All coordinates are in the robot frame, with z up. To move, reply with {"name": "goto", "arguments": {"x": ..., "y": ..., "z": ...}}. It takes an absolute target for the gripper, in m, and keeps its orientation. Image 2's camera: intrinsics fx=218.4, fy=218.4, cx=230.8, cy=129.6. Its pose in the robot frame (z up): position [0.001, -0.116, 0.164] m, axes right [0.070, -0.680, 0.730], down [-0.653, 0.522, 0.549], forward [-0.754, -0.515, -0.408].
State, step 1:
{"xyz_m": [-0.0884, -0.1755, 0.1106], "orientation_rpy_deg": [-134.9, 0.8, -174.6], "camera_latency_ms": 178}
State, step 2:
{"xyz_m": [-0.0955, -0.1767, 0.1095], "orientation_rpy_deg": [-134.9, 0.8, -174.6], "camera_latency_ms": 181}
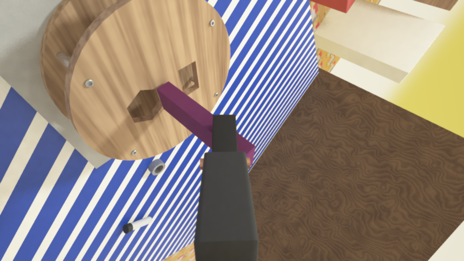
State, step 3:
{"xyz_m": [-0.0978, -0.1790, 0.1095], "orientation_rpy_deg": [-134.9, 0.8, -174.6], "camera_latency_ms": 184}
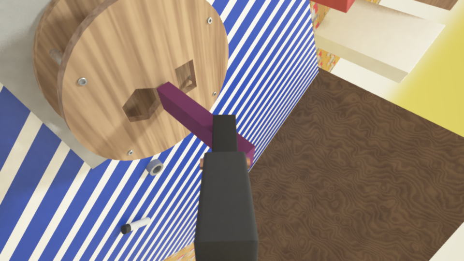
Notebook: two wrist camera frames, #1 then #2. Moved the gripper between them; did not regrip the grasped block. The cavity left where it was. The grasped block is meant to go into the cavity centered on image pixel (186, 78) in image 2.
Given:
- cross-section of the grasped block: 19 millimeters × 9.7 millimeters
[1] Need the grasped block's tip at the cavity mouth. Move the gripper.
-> {"name": "goto", "arguments": {"x": -0.0951, "y": -0.1993, "z": 0.1076}}
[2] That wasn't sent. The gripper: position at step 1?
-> [-0.0884, -0.1755, 0.1106]
